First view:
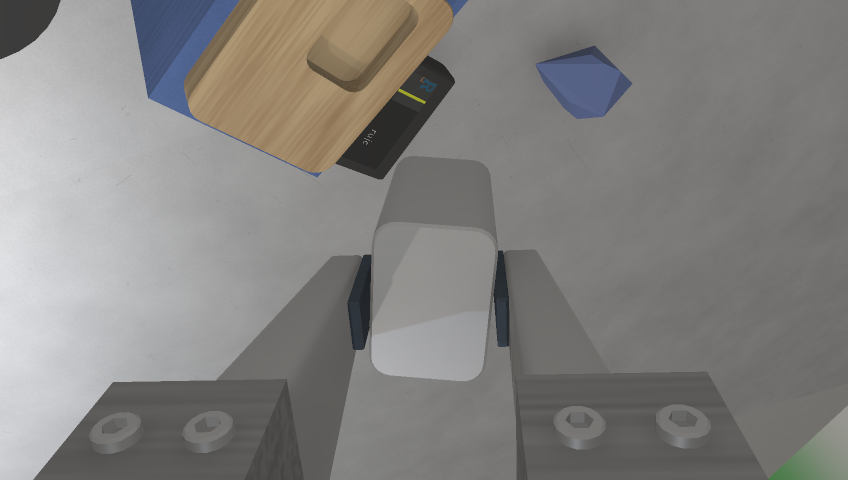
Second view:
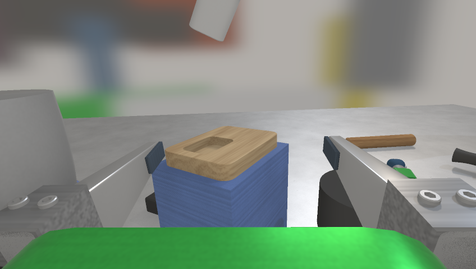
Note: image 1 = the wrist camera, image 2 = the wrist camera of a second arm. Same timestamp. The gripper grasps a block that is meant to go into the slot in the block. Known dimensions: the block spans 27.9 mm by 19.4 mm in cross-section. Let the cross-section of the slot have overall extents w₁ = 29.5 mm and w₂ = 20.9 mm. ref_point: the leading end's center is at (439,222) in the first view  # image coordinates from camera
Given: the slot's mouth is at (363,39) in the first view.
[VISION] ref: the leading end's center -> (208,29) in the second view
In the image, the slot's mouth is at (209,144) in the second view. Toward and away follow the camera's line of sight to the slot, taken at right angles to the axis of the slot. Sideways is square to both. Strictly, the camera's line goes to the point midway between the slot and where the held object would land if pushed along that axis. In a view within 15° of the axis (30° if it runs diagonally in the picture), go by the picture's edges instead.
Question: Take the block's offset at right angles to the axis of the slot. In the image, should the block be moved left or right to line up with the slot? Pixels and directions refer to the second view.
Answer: Left
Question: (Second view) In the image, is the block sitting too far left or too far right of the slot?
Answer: Right
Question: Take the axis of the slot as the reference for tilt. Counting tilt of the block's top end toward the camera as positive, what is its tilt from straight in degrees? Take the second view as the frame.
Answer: 23°
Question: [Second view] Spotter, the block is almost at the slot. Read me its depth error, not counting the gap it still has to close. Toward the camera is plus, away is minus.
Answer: -6.0 mm
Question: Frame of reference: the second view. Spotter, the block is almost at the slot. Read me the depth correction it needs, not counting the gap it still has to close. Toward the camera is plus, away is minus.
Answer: +6.0 mm
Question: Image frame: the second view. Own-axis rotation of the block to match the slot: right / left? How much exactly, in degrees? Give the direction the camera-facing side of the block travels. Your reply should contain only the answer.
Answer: left, 38°
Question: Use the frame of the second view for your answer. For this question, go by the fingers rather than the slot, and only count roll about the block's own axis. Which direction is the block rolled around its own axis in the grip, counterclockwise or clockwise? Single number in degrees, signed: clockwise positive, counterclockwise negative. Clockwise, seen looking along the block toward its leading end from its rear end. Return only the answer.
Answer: 7
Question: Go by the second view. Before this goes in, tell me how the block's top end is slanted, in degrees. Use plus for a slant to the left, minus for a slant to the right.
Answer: -25°
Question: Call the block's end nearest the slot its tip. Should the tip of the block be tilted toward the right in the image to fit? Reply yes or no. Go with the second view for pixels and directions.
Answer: yes
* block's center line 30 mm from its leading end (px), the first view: (432,289)
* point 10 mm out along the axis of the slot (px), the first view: (374,57)
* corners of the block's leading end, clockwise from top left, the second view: (195,17), (223,30), (222,42), (188,26)
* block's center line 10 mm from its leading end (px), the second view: (214,11)
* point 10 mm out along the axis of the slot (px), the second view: (207,128)
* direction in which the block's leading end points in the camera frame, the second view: [-0.43, 0.73, 0.53]
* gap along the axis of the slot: 66.5 mm
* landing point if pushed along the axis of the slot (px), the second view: (215,140)
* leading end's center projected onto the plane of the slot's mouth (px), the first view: (346,61)
